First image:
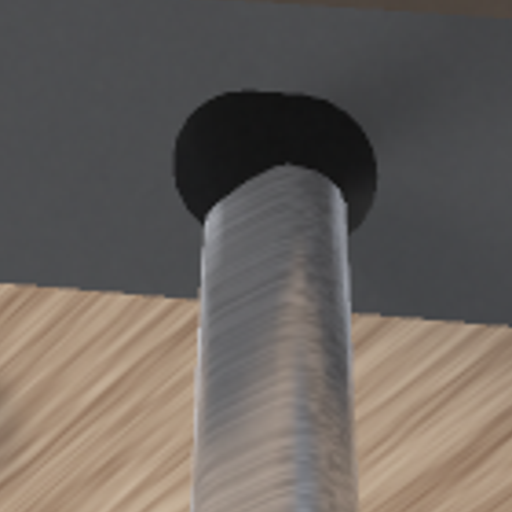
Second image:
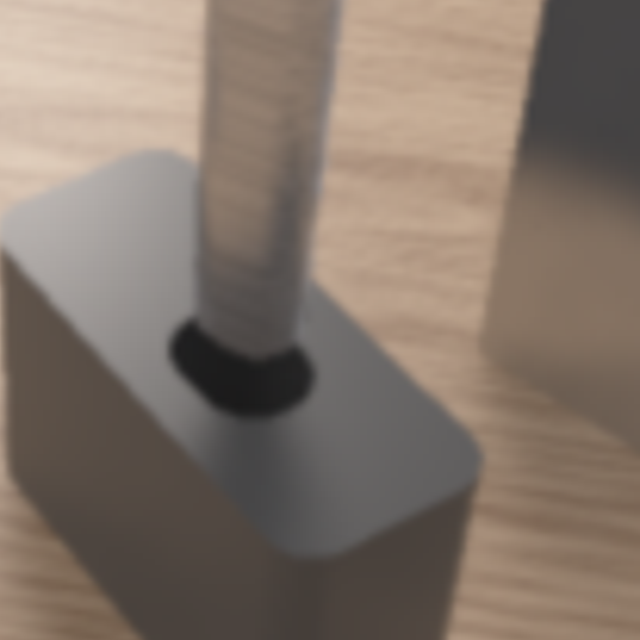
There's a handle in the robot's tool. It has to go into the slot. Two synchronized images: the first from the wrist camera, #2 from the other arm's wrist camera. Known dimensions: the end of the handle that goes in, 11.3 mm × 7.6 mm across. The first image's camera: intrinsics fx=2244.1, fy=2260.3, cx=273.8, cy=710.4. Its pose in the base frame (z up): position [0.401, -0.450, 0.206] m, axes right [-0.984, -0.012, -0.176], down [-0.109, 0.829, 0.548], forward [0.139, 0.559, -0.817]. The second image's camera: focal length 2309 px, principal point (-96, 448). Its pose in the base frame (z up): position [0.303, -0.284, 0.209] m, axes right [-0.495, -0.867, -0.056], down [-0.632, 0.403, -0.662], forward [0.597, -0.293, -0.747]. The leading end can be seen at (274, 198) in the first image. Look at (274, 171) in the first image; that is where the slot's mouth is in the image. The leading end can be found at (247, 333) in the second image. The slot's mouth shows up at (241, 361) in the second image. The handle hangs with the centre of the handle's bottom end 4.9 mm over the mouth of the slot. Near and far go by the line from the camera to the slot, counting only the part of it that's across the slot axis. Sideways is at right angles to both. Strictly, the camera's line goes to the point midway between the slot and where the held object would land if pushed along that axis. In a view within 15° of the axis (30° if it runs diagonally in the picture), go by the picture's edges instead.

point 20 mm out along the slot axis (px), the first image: (225, 271)
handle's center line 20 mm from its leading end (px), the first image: (274, 341)
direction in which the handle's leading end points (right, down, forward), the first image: [0.00, -0.67, 0.74]
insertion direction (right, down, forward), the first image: [0.18, -0.55, 0.82]
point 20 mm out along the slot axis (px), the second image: (252, 215)
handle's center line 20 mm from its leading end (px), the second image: (256, 219)
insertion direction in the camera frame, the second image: [0.06, 0.66, 0.75]
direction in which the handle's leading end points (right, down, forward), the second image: [0.09, 0.48, 0.87]
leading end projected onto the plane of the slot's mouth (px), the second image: (244, 367)
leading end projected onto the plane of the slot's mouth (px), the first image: (285, 175)
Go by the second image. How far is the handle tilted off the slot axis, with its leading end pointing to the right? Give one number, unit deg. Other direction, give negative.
0
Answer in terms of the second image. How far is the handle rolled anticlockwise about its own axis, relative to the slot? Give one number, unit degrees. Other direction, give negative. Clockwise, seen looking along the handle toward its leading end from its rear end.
+30
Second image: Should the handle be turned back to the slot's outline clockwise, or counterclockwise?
clockwise
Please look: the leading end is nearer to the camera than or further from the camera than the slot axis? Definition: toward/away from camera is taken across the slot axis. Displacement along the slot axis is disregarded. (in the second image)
nearer
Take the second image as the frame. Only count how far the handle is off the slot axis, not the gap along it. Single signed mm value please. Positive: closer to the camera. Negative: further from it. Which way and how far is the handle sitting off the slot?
0.8
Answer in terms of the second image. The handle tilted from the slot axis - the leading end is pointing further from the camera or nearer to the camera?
further
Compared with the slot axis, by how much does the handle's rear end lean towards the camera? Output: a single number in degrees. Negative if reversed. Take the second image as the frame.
+13
